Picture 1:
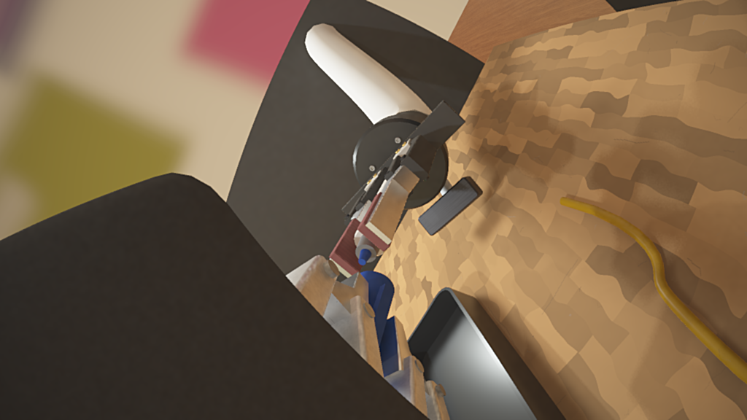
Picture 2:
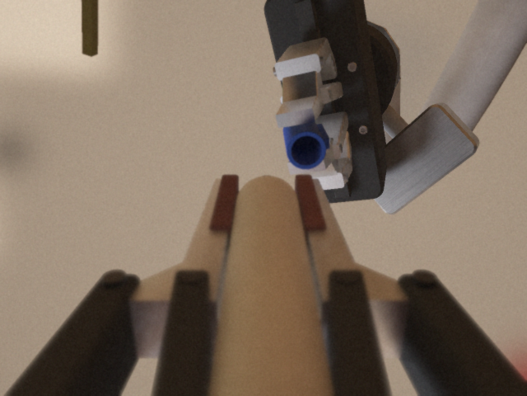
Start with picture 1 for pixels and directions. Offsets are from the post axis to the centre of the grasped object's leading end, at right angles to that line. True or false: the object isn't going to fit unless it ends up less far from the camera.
False
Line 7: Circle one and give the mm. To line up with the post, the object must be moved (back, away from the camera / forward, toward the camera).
Back, away from the camera, 13.7 mm
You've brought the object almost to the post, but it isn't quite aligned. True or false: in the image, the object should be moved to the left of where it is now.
True
